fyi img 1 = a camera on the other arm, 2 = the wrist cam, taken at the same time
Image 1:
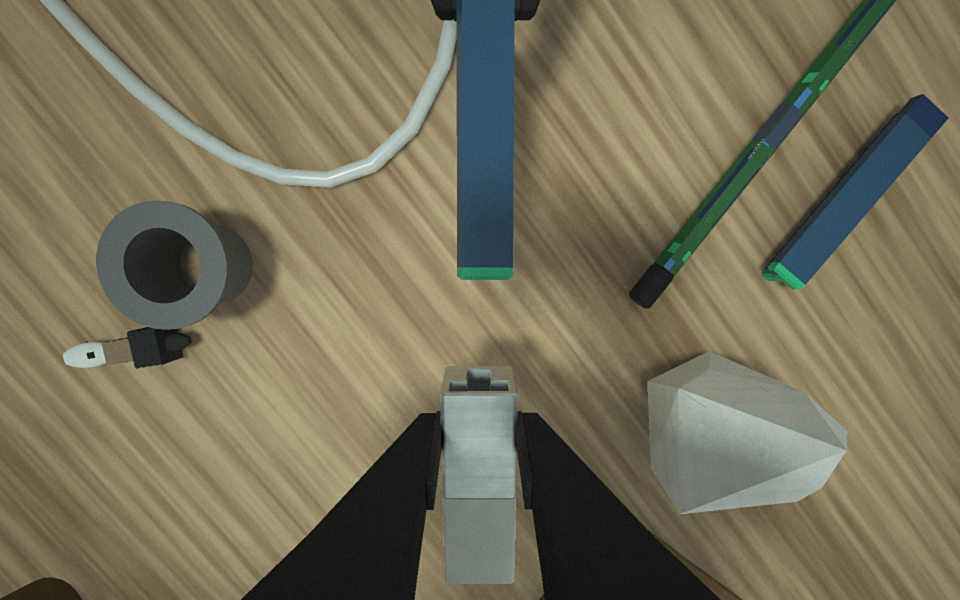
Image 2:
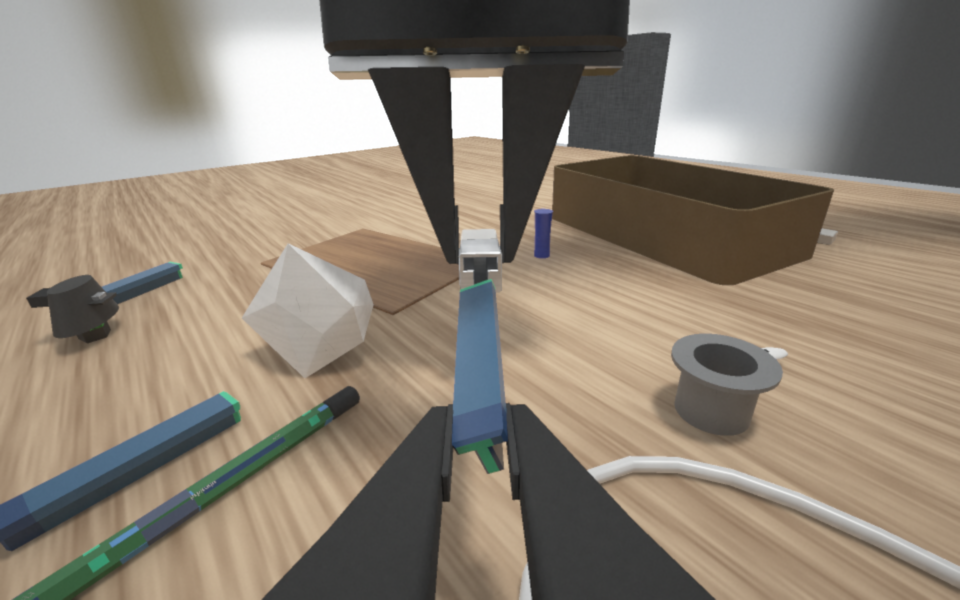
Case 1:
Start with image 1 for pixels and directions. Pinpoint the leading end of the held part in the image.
(478, 279)

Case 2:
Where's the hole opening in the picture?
(478, 378)

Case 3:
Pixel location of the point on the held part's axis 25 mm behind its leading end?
(479, 171)

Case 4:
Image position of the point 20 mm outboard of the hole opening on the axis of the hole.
(478, 298)

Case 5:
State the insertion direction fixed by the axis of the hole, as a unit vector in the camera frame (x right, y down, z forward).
[0.00, 0.97, 0.22]

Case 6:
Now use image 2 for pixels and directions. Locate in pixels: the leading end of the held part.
(481, 296)

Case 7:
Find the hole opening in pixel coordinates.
(480, 273)

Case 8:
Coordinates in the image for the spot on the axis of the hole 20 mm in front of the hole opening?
(481, 288)

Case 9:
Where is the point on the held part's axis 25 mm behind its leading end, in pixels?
(482, 335)

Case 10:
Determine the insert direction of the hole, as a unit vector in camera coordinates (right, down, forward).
[-0.01, -0.34, 0.94]

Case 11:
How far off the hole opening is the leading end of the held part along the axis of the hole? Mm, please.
24.1 mm

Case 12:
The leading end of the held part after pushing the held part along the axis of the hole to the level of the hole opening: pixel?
(480, 277)

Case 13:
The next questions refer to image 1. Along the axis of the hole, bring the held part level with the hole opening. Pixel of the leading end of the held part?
(479, 375)

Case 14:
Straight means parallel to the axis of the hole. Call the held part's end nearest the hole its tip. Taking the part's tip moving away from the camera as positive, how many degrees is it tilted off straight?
-10°

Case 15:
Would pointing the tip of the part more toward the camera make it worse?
Yes

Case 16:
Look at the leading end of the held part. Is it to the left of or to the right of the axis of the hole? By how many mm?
0.1 mm right

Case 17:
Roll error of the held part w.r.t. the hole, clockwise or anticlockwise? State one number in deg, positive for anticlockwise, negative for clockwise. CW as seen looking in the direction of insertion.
20

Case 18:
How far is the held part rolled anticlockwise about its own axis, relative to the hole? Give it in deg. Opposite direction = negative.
20

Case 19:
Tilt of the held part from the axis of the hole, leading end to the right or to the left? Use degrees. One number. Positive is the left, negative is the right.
0

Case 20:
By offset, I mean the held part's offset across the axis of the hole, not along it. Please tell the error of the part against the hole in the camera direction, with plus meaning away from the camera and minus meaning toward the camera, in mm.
+1.8 mm

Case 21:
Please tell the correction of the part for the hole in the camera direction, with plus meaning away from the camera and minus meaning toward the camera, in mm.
-1.8 mm

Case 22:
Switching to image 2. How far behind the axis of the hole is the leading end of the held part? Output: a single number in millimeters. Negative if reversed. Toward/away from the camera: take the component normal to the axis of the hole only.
1.8

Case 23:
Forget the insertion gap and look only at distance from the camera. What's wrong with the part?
Too far from the camera.
